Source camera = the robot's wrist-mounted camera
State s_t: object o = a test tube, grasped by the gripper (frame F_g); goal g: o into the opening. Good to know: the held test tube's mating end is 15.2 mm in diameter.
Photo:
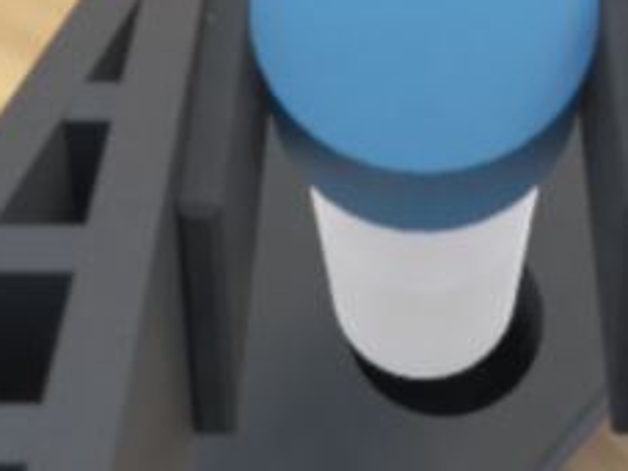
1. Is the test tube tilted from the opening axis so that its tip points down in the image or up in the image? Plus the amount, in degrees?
0°

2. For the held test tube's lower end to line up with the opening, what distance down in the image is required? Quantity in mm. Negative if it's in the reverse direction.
+0.6

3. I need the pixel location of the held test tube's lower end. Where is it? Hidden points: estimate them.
(424, 290)

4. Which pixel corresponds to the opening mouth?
(444, 318)

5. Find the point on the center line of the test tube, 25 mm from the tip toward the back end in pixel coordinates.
(424, 218)

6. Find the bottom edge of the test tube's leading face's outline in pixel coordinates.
(424, 370)

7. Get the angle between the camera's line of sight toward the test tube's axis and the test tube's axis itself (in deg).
12

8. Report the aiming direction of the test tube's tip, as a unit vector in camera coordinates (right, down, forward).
[0.00, 0.31, 0.95]

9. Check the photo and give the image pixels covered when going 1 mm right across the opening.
11.3

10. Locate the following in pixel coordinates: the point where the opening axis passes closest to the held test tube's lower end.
(445, 296)

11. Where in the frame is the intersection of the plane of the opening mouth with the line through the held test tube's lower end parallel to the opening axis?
(424, 311)
